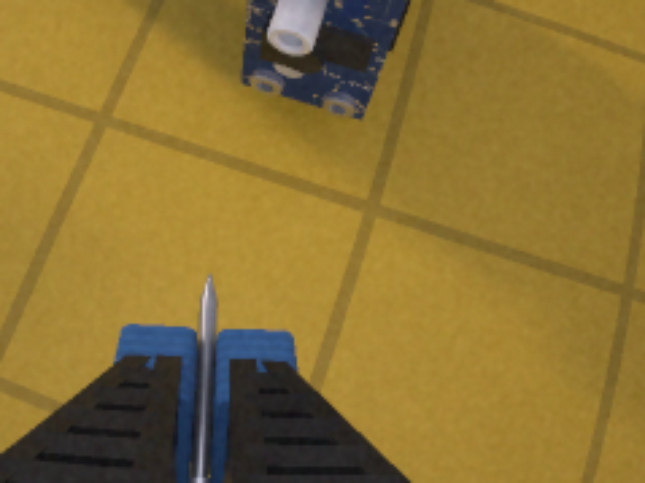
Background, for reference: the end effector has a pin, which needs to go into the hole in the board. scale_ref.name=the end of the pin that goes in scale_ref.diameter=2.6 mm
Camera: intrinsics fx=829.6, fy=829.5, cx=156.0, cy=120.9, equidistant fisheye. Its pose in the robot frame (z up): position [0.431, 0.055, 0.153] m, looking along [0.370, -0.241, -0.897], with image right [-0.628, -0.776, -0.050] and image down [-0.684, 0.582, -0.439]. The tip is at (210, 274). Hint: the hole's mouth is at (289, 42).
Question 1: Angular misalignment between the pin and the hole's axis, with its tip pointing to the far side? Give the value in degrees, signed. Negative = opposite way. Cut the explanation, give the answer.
1.9

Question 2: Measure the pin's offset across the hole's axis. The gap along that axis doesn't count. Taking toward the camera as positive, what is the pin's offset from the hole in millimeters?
-1.8 mm

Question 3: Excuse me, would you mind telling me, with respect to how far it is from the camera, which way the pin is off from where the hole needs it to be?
Too far from the camera

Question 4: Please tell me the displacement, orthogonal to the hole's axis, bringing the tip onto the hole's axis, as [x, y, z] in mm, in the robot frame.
[0.1, 0.0, 1.8]

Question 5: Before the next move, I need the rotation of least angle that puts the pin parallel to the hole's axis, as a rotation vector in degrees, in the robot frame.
[0, 0, -17]

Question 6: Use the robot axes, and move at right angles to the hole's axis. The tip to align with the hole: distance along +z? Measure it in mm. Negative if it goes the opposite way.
1.8

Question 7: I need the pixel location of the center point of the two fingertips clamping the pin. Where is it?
(205, 373)

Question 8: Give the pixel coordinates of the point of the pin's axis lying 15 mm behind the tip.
(205, 379)

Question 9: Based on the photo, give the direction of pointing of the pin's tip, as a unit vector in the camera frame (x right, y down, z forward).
[0.06, -0.89, 0.44]

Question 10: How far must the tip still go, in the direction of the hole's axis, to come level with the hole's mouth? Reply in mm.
39.1 mm

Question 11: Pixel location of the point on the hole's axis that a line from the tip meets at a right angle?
(209, 270)

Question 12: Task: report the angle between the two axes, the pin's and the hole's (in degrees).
16.7
